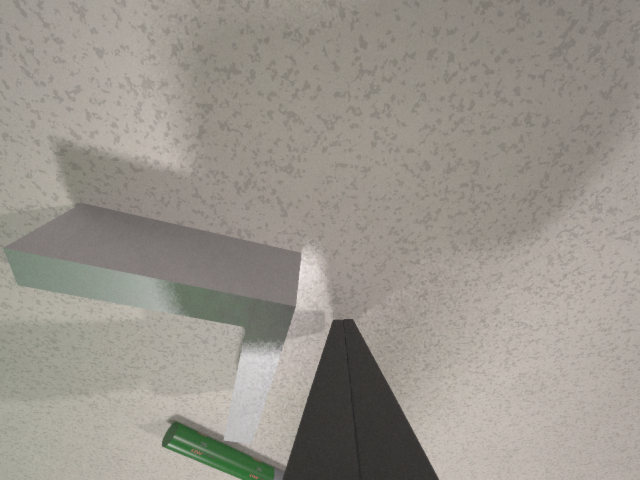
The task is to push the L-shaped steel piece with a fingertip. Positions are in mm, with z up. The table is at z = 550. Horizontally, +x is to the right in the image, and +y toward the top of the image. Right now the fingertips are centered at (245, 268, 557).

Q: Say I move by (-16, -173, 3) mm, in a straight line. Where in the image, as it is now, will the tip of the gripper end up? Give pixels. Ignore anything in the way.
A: (314, 471)

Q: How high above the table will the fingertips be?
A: 10 mm

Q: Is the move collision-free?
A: Yes
